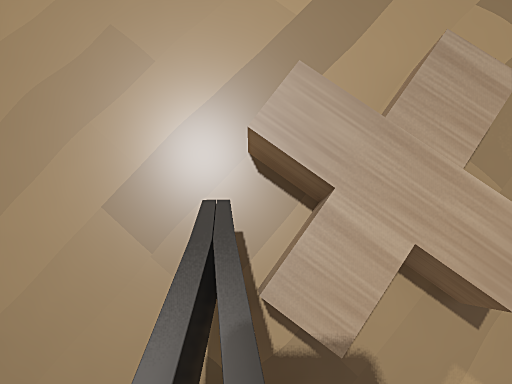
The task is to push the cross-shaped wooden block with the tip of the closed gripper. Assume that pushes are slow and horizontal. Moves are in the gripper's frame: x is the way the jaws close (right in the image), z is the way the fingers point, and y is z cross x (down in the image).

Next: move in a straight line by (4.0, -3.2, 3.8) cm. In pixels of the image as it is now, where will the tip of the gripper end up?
(333, 83)

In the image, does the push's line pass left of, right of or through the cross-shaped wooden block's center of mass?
Left of it

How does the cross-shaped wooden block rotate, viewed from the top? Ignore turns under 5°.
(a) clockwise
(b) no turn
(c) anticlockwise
a
